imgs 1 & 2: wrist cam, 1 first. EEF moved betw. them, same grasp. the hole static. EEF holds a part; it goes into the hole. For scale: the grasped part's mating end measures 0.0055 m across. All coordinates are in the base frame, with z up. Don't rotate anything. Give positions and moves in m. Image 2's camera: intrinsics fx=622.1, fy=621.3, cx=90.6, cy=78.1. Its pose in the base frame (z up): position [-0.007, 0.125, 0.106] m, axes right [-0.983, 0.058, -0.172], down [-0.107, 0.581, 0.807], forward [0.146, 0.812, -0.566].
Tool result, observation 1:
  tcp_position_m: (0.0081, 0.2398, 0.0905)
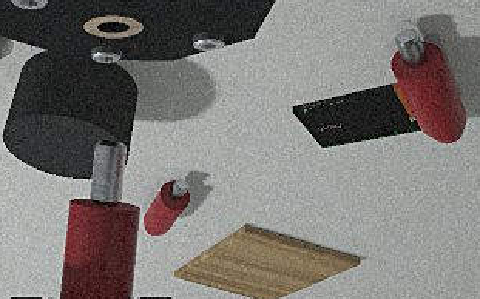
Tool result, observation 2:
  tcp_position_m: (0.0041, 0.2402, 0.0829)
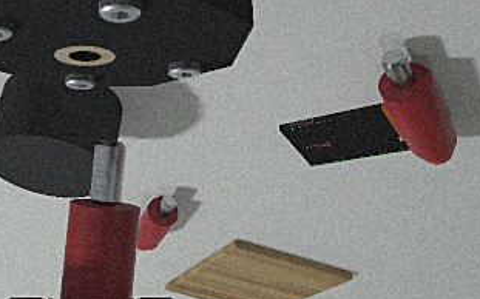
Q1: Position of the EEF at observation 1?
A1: (0.0081, 0.2398, 0.0905)

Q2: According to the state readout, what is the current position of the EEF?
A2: (0.0041, 0.2402, 0.0829)

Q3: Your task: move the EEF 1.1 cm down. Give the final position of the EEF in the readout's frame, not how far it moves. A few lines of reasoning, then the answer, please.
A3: Now at (0.0041, 0.2402, 0.0829)
Move by (0.0000, 0.0000, -0.0110)
x: 0.0041 + 0.0000 = 0.0041
y: 0.2402 + 0.0000 = 0.2402
z: 0.0829 - 0.0110 = 0.0719
Answer: (0.0041, 0.2402, 0.0719)
